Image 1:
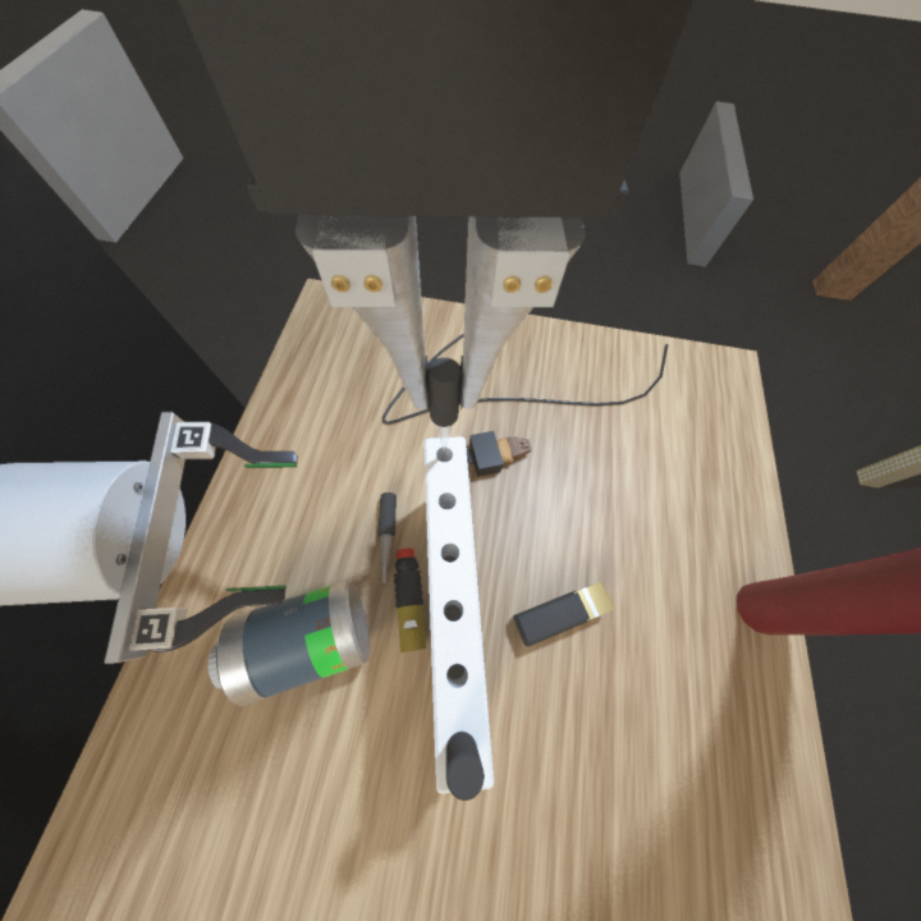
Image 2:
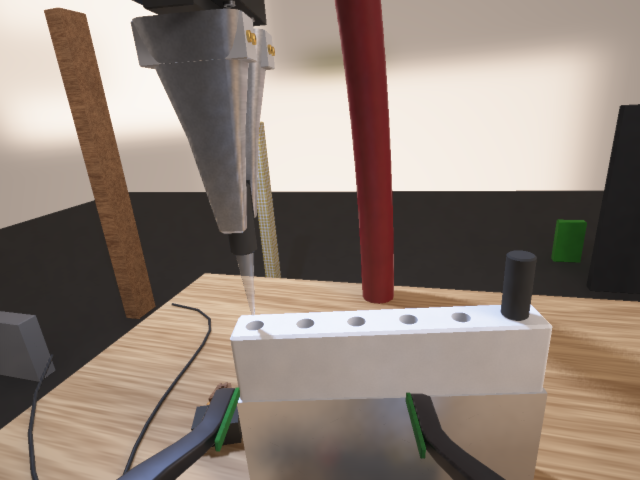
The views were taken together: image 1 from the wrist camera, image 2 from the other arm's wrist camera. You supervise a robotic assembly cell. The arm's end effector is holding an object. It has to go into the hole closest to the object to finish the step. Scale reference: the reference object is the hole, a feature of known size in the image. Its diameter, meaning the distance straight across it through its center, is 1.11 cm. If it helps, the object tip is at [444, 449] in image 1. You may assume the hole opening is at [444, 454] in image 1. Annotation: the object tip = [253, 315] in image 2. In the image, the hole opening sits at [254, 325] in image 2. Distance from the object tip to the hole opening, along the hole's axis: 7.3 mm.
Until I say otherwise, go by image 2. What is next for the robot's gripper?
It's lined up and straight, so push it straight in.
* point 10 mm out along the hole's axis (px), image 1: [444, 447]
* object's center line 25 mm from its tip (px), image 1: [444, 430]
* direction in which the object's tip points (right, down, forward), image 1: [-0.04, 0.41, 0.91]
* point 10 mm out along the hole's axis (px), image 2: [252, 310]
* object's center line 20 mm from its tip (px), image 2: [248, 284]
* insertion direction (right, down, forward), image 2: [0.07, 0.94, 0.33]
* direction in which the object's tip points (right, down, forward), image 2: [0.07, 0.94, 0.33]
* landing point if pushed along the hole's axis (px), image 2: [254, 325]
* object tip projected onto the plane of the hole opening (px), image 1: [444, 454]
